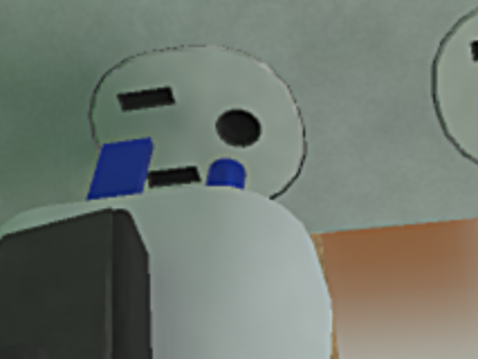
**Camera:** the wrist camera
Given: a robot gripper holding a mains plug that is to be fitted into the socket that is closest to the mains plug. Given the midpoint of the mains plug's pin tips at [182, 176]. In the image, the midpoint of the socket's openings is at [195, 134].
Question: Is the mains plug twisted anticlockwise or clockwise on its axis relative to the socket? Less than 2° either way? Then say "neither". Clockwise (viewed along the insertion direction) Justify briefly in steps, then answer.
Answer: Across its tip, its midline runs from [122, 184] to [245, 167]
Matched to the socket, that would run from [122, 184] to [245, 167]
So it's rolled about 0°
Final answer: neither
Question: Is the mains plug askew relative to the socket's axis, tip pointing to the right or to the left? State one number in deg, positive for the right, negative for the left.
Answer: -4
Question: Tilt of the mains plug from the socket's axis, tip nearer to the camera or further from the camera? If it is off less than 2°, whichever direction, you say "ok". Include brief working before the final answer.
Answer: If it were straight, the mains plug would be seen about 38° from end-on
It's seen about 42° from end-on
Its back end leans 42 - 38 = 4° further from the camera, so its tip points nearer to the camera
Final answer: nearer
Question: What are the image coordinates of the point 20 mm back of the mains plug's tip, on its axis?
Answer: [158, 293]
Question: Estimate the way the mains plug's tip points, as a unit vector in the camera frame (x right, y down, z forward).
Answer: [0.16, -0.62, 0.76]
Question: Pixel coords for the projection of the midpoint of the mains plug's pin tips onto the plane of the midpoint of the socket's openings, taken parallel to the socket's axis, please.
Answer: [196, 134]
